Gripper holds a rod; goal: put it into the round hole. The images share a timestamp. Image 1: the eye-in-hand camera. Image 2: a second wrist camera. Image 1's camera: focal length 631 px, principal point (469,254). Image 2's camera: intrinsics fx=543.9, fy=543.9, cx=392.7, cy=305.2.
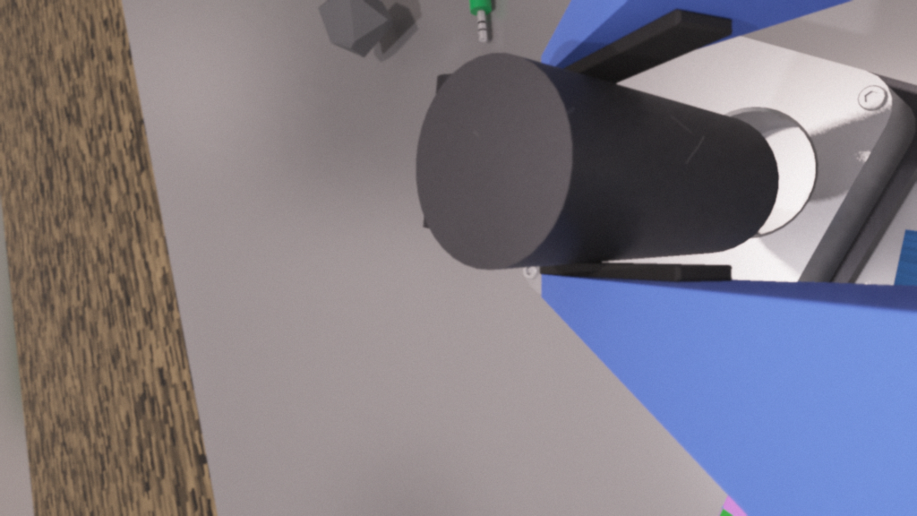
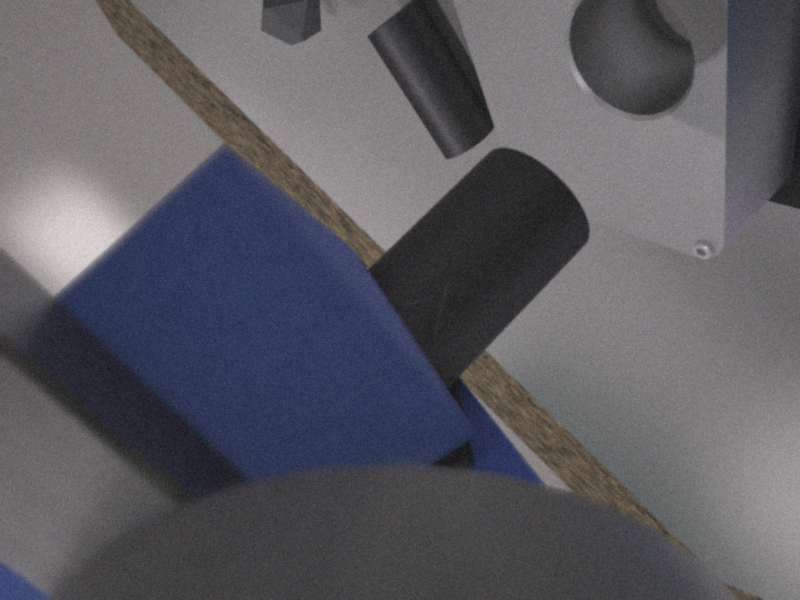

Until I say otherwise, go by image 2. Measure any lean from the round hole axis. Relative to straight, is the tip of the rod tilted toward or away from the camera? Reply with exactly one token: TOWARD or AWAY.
TOWARD
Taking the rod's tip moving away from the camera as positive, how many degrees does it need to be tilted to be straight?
2°
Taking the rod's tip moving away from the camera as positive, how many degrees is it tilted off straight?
-2°
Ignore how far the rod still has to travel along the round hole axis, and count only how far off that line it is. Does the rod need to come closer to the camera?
No.
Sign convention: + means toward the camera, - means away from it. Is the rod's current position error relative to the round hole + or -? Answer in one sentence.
The error is +.
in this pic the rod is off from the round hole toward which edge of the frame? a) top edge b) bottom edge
b
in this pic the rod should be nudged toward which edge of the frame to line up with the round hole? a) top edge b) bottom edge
a
